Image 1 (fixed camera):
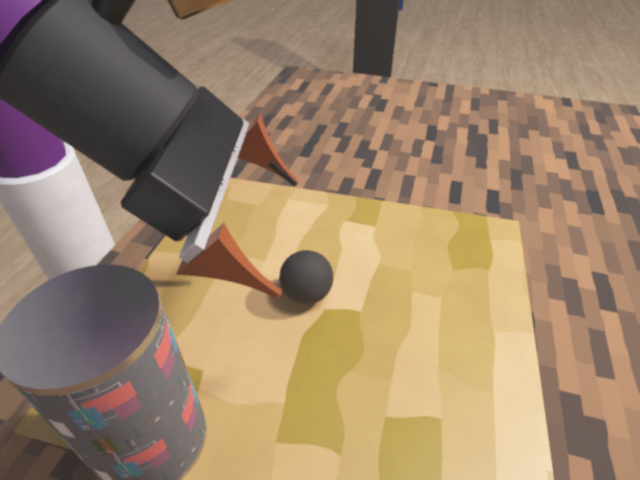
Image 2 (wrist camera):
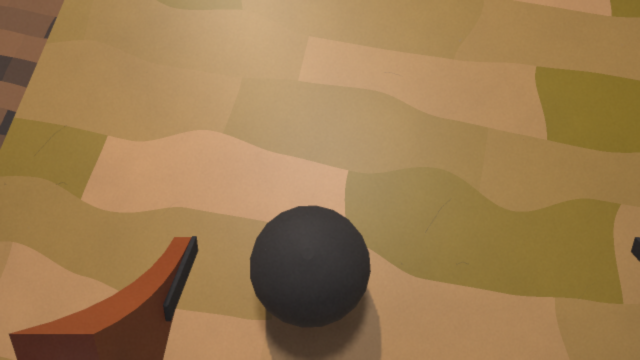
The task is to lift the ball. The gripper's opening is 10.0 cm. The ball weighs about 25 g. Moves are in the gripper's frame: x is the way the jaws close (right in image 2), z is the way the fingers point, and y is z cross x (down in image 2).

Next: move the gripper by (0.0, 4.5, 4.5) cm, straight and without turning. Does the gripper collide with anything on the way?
No.
